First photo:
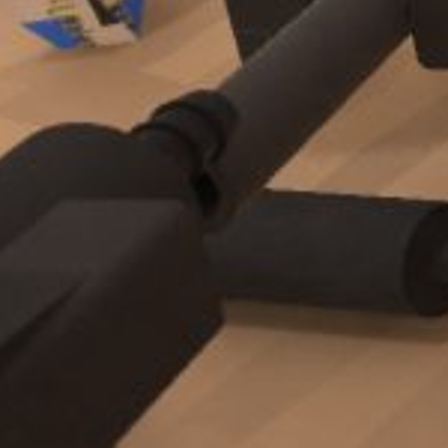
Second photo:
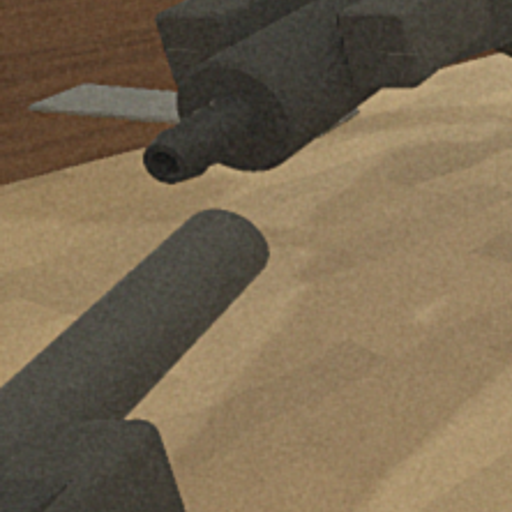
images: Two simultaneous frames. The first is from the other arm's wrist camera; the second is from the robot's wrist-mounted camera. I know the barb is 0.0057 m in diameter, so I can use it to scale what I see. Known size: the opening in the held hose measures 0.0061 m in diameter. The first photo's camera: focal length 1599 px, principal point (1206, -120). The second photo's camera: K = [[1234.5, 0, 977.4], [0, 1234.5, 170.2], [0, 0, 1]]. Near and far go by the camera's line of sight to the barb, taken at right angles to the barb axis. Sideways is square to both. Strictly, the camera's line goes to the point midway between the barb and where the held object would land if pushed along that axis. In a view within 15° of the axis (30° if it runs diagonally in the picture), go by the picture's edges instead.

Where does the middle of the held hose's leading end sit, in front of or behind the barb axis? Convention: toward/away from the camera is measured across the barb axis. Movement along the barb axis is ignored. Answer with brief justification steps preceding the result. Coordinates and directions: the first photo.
The first photo: leading end at (179, 194), barb at (209, 115)
The second photo: leading end at (227, 243), barb at (164, 164)
Let g be the gap along the axis, d the offset away from the first photo's camera, and s the offset downward in the first photo
s ≈ 2.9 mm
In the first photo it looks -5.7 mm out along the axis: 0.68 g - 0.74 d + 0.01 s = -5.7
In the second photo it looks 9.7 mm across the axis (down is positive): 0.94 d + 0.35 s = 9.7
Solving: g = 1.6 mm, d = 9.2 mm
=> behind

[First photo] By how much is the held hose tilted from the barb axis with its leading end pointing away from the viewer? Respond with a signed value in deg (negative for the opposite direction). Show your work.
Leading end at (179, 194)
30 mm back along its center line: (346, 34)
If it were straight, that would be at (364, 22)
The difference has a component of 20.2 px away from the viewer
At about 8.89 px/mm, that's 20.2 / 8.89 = 2.3 mm
Its back end leans asin(2.3 / 30) = 4° that way, so its leading end points toward the viewer
=> -4

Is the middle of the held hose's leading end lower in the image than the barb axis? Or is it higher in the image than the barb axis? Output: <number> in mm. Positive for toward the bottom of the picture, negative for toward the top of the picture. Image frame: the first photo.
+2.9

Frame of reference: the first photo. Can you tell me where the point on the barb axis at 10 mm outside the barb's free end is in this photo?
(280, 53)

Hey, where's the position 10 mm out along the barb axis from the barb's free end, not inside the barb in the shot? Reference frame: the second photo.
(96, 208)

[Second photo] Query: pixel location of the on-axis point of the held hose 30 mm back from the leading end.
(35, 431)

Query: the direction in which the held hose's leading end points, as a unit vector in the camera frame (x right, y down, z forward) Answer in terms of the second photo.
[-0.02, -0.46, 0.89]

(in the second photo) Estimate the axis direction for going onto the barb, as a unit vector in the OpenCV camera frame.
[0.04, -0.42, 0.91]

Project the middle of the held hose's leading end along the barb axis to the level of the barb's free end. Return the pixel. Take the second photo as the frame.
(237, 235)

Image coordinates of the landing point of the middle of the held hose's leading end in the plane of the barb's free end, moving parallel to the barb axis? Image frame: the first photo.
(165, 206)

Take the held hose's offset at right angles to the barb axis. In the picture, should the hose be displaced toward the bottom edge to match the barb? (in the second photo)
No

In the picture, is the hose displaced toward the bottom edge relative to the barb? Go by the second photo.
Yes
